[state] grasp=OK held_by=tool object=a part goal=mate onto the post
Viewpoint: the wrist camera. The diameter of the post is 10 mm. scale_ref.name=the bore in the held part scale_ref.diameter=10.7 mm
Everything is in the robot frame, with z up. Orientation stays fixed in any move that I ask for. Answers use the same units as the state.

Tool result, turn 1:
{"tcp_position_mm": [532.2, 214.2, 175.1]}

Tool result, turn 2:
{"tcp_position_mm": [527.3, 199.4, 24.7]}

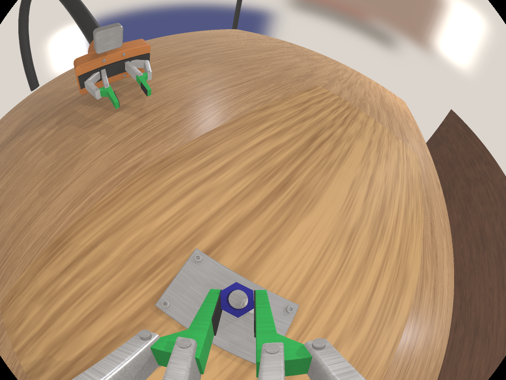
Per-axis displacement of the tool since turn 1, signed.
[-4.9, -14.8, -150.4]
